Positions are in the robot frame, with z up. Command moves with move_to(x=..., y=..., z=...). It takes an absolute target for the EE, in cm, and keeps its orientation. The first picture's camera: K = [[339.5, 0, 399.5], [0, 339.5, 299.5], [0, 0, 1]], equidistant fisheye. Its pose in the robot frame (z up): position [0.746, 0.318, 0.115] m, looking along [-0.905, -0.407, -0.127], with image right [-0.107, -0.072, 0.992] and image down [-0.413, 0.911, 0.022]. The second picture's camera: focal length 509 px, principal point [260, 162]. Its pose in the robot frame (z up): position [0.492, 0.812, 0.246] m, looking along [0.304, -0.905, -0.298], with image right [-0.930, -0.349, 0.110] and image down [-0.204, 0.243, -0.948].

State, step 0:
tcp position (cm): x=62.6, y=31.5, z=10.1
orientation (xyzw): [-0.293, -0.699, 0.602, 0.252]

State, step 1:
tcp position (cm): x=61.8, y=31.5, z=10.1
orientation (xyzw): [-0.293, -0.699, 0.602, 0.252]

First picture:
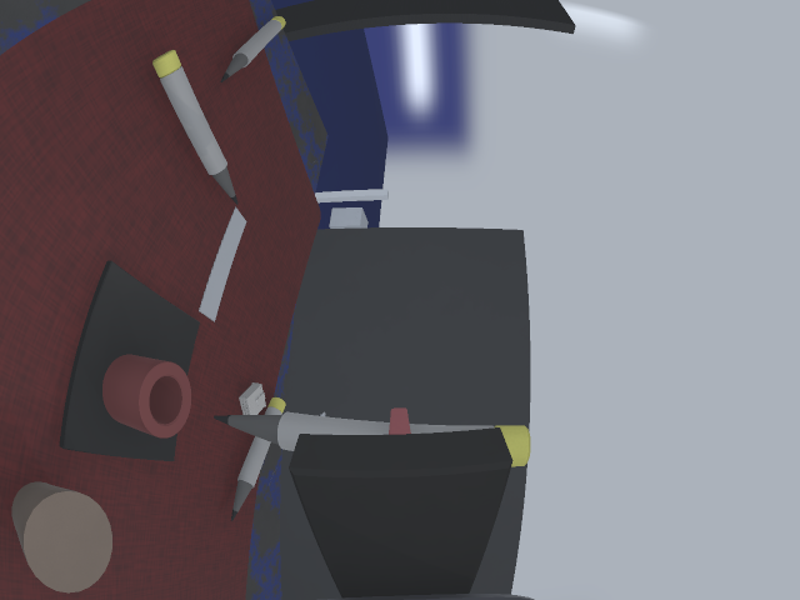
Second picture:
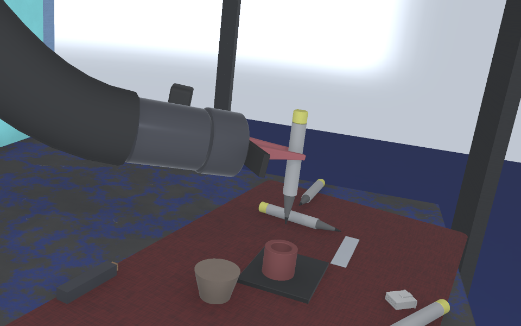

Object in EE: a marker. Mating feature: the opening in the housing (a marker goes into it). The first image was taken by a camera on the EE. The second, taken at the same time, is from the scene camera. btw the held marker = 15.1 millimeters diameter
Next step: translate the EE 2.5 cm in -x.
move_to(x=59.3, y=31.5, z=10.1)
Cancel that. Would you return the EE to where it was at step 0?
move_to(x=62.6, y=31.5, z=10.1)
